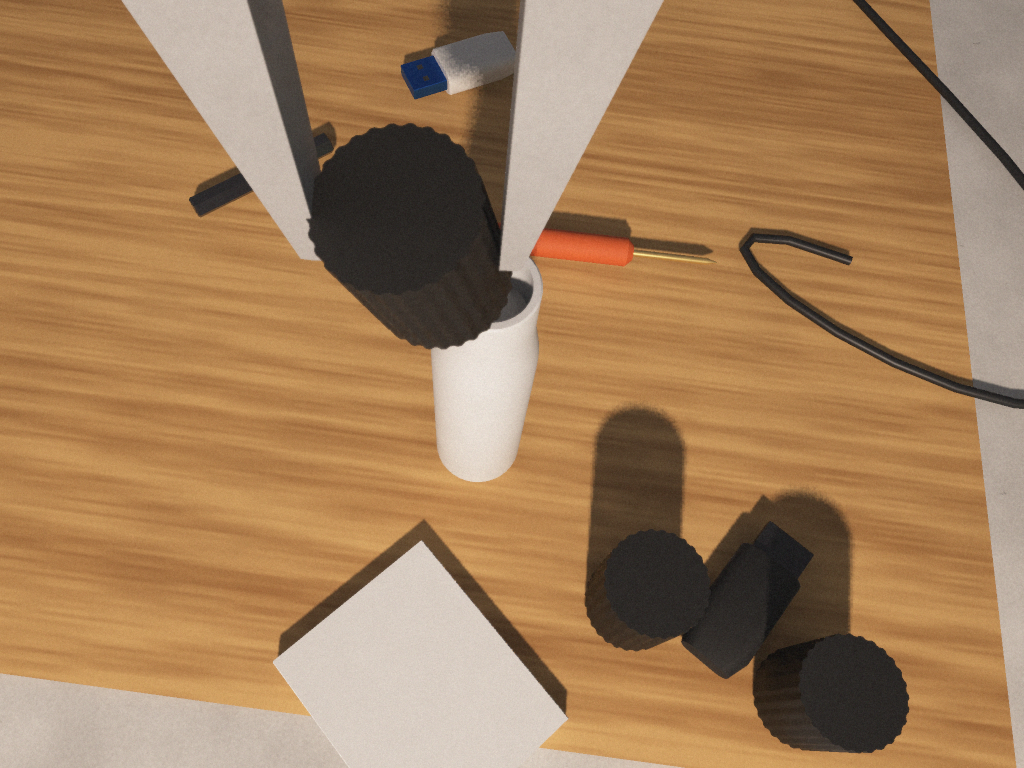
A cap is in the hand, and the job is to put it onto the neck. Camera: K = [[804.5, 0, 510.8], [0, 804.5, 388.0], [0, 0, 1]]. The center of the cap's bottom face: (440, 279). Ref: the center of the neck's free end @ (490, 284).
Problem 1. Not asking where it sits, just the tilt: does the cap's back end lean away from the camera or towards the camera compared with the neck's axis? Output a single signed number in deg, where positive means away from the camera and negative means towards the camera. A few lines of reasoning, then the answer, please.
Bottom at (440, 279)
20 mm back along its center line: (412, 235)
If it were straight, that would be at (438, 209)
The difference has a component of 23.5 px towards the camera
At about 5.7 px/mm, that's 23.5 / 5.7 = 4.1 mm
Its back end leans asin(4.1 / 20) = 12° that way, so its bottom points away from the camera
Answer: -12

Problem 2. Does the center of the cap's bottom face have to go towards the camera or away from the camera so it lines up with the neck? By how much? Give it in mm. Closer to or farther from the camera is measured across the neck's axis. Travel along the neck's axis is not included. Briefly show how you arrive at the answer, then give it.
Bottom at (440, 279), neck at (490, 284)
Gap along the axis ≈ 7.3 mm
Pushed straight on, it lands at (441, 300)
Its miss has a component of 17.8 px towards the camera
Scale that way ≈ 4.84 px/mm
Offset = 17.8 / 4.84 = 3.7 mm
Answer: 3.7 mm away

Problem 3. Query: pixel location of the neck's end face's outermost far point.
(490, 239)

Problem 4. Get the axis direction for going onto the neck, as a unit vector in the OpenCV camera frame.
[-0.06, 0.39, 0.92]

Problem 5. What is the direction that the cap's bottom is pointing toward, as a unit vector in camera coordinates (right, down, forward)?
[0.12, 0.19, 0.97]

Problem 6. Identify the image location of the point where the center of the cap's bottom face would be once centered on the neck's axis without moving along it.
(492, 262)

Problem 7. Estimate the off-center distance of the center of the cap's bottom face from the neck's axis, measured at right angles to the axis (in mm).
9.4
